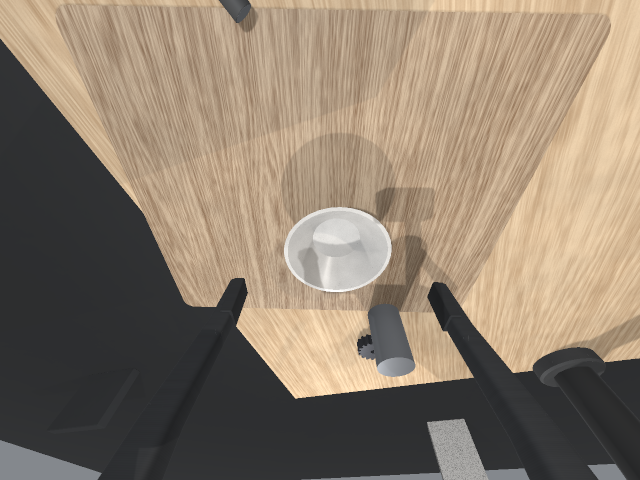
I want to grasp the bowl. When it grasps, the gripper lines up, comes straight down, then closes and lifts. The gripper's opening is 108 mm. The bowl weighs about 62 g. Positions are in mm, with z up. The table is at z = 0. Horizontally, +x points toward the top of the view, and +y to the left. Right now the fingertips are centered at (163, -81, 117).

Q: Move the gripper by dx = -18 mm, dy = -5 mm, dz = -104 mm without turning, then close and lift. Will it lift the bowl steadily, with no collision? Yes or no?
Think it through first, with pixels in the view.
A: Open fingertips: (283, 222) and (391, 224)
Their height above the table: 13 mm
Way in: clear.
The fingers overlap it by 19 mm from their tips.
Width at the pads: 96 mm
Once gripped, the pads press on it about 30° from head-on.
Weight: about 62 g
Center of mass: (336, 244), 25 mm horizontally from the middle of where it's gripped
The pads can hold that.
Answer: Yes

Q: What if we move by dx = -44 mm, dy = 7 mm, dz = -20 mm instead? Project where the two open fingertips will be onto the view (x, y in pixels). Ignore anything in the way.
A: (255, 306) and (396, 309)

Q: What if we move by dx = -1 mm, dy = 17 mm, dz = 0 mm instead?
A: (218, 286) and (400, 290)

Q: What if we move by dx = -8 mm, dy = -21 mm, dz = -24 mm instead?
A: (288, 268) and (444, 271)

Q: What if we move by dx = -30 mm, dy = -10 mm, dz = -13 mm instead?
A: (272, 302) and (425, 305)

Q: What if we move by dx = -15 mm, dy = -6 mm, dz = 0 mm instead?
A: (260, 302) and (433, 306)

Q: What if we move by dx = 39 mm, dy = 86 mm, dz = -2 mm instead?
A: (66, 225) and (278, 230)

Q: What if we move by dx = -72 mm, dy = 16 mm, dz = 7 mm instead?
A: (238, 361) and (385, 365)

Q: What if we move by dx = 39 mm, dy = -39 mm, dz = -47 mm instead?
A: (314, 191) and (478, 195)
